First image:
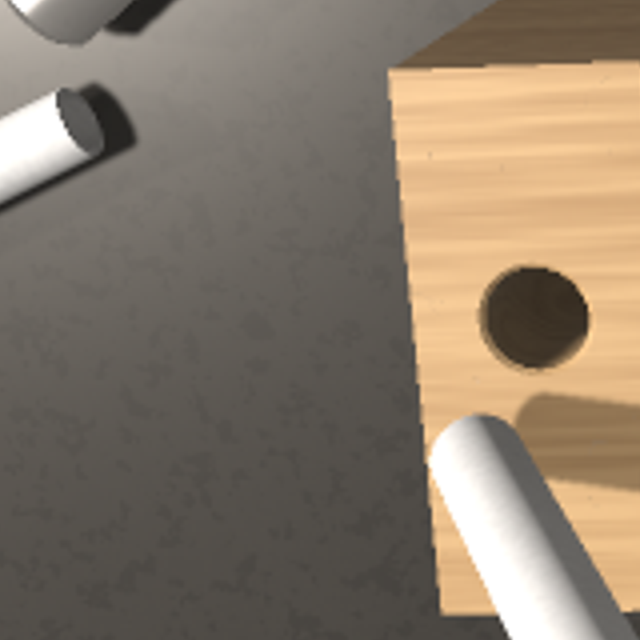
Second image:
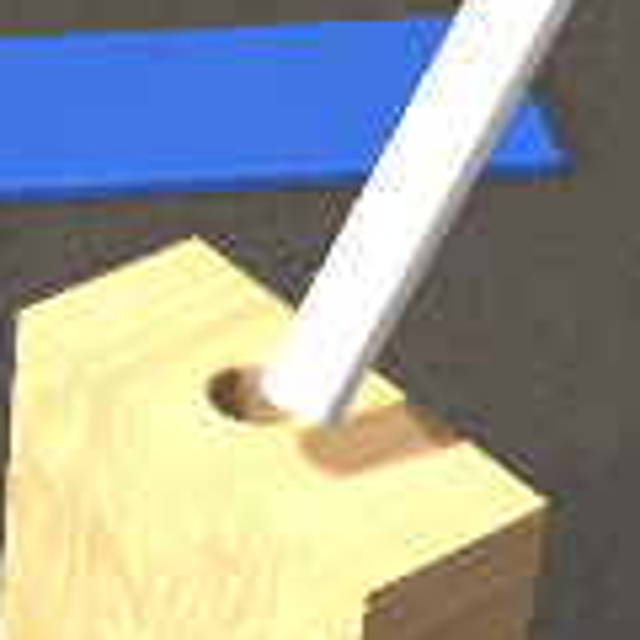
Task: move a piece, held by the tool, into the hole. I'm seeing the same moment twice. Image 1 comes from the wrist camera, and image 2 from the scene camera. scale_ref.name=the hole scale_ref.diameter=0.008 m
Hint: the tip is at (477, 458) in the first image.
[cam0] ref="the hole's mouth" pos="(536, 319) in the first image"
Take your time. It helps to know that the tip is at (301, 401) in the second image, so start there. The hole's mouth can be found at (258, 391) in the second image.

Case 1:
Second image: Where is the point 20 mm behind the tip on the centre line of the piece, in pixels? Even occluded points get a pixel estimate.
(419, 185)
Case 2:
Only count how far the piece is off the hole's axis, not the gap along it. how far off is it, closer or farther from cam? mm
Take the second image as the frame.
closer, 9 mm
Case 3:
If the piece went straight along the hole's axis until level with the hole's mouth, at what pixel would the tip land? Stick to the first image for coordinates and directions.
(496, 430)
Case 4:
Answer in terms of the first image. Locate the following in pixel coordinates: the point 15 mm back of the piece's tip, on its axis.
(520, 539)
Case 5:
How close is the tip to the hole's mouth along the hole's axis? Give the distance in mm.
6 mm
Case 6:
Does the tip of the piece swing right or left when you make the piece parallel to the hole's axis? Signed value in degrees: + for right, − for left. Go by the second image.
20.4
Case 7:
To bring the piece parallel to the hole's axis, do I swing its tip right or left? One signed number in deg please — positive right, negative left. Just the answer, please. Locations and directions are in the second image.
20.4
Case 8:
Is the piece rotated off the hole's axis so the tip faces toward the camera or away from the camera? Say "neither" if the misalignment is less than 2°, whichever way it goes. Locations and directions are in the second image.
toward
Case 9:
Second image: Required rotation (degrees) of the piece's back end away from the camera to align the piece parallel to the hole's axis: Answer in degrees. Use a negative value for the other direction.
-14.0
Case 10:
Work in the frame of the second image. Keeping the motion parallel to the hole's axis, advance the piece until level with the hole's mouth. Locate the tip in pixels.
(294, 464)
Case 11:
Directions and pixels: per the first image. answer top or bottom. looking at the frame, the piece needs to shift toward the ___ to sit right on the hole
top
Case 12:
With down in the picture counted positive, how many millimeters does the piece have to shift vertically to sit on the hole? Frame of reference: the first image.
-9 mm
